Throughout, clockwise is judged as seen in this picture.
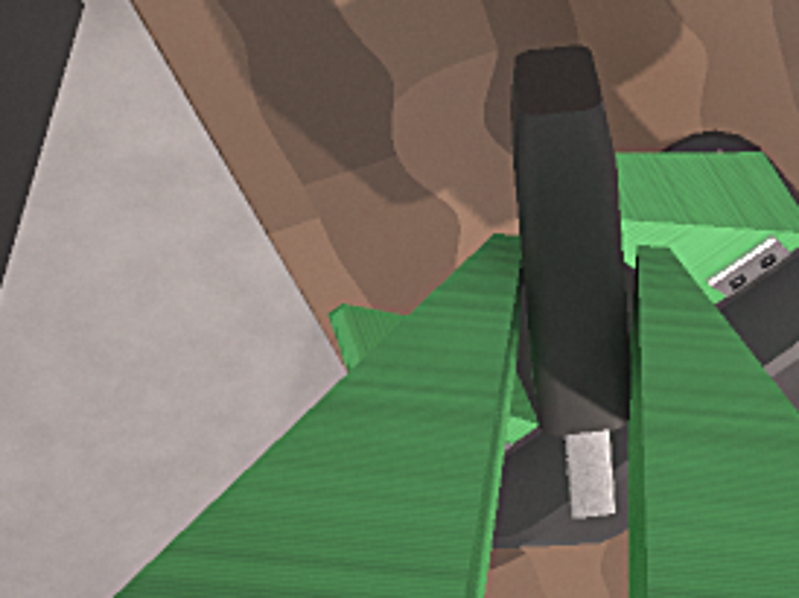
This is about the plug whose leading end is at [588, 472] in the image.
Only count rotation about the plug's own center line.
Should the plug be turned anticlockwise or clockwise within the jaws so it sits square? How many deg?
Clockwise, 7 degrees
